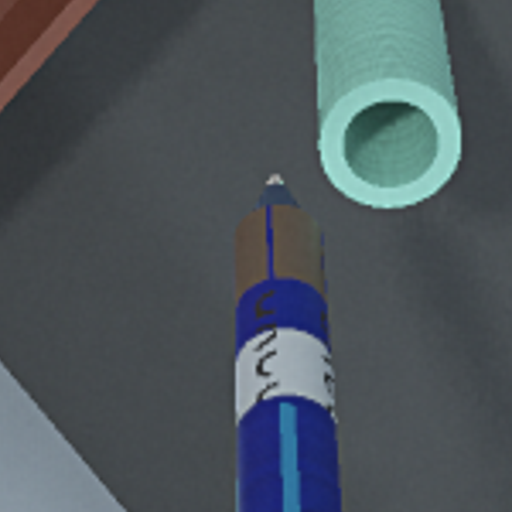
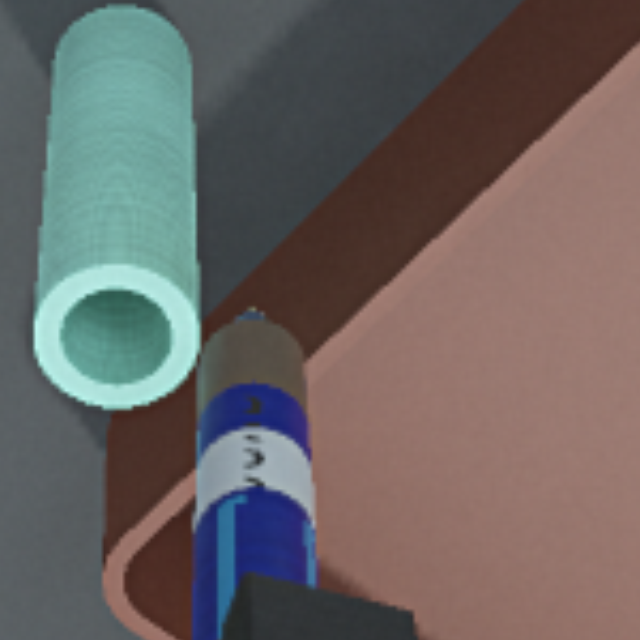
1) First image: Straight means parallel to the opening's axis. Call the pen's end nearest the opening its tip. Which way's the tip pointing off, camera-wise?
Toward the camera.
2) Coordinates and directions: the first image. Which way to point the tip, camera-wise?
Away from the camera.
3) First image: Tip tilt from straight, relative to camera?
6° toward the camera.
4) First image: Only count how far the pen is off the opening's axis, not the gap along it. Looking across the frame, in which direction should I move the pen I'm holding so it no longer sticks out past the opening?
To the right.
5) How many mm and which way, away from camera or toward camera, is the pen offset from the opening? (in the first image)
2.7 mm away from the camera.
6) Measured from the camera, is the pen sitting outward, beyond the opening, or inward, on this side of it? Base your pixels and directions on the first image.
Outward
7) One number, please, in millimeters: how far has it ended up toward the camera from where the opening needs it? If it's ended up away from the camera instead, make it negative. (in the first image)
-2.7 mm
